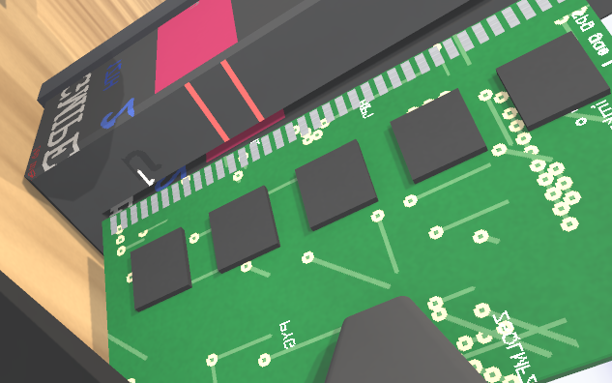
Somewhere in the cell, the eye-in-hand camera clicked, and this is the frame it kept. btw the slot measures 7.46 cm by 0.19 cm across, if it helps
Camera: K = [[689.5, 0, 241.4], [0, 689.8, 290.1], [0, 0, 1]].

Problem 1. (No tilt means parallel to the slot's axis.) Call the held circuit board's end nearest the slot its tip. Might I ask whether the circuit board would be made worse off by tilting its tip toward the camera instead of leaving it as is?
Yes
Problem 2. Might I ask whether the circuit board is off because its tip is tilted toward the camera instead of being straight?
Yes
